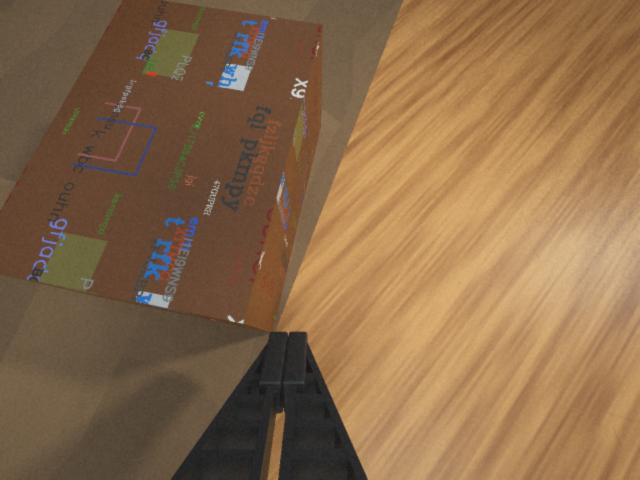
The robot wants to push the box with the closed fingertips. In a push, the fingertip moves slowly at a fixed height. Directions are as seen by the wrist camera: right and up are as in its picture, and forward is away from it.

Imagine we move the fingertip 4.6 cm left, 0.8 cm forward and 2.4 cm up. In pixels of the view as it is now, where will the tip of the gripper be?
[172, 275]

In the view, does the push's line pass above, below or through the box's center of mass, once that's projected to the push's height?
Below it

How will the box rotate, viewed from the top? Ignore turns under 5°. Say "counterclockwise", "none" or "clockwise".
clockwise

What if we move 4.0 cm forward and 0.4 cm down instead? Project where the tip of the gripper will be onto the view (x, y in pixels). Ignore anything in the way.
[297, 325]

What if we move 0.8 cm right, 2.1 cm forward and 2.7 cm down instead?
[313, 391]

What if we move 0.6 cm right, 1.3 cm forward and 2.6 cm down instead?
[307, 397]
